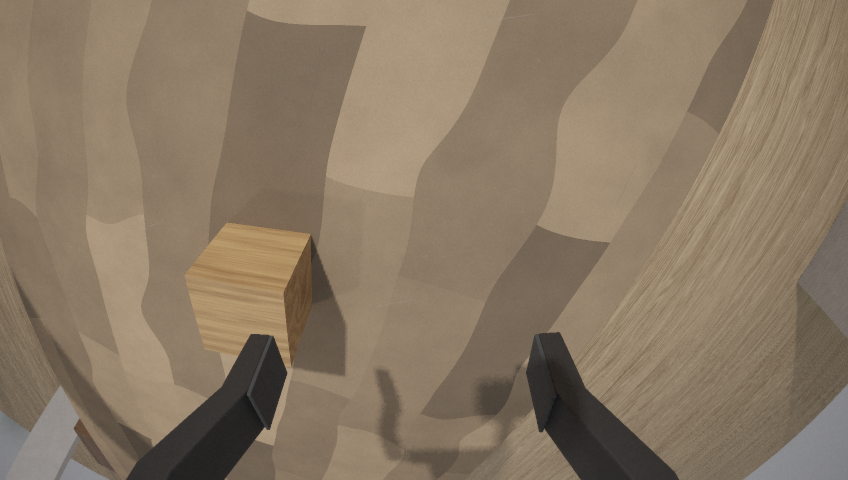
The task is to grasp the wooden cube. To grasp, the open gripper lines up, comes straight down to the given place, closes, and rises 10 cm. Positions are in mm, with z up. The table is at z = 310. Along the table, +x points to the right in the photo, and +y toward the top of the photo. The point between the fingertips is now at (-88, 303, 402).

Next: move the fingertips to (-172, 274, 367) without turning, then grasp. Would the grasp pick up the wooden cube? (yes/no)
no

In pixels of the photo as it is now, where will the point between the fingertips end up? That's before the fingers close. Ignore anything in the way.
(233, 333)
